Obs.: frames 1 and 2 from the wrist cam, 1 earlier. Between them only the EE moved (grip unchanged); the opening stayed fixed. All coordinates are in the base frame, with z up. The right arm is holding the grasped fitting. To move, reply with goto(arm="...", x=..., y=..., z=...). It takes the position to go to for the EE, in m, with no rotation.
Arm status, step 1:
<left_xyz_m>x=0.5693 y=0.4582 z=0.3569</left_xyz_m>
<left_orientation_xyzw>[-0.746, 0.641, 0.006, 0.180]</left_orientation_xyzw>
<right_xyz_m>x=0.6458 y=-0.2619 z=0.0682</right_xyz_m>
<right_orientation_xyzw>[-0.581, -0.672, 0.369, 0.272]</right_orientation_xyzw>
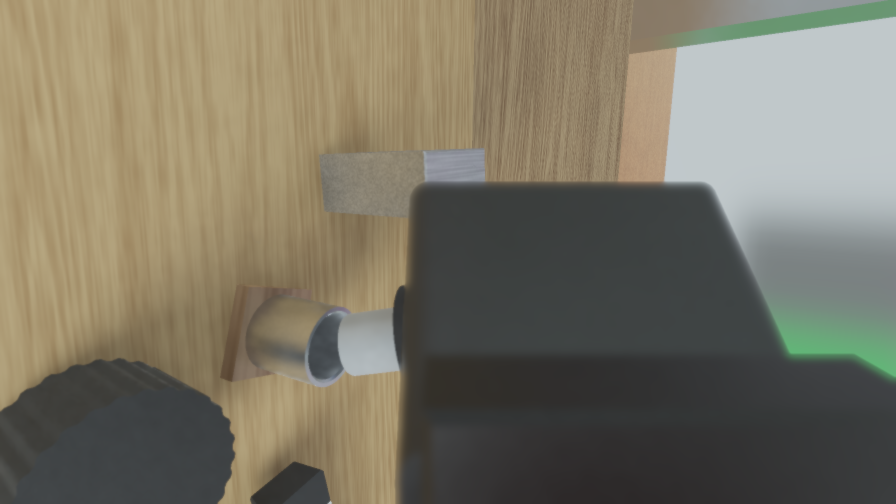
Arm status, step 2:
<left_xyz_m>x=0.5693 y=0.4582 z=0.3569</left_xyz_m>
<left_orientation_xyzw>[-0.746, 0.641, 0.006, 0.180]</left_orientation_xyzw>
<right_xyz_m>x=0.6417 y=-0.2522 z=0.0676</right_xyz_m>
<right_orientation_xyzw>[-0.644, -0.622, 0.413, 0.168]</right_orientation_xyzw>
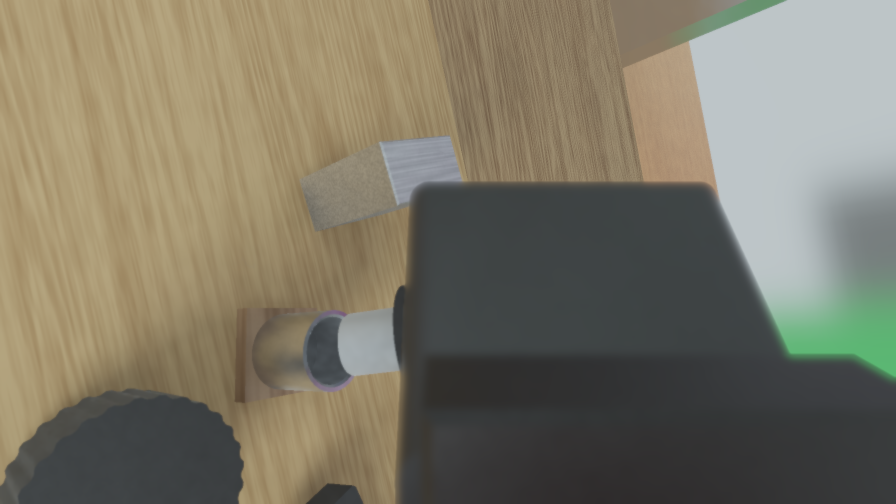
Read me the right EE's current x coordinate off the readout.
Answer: 0.6417 m
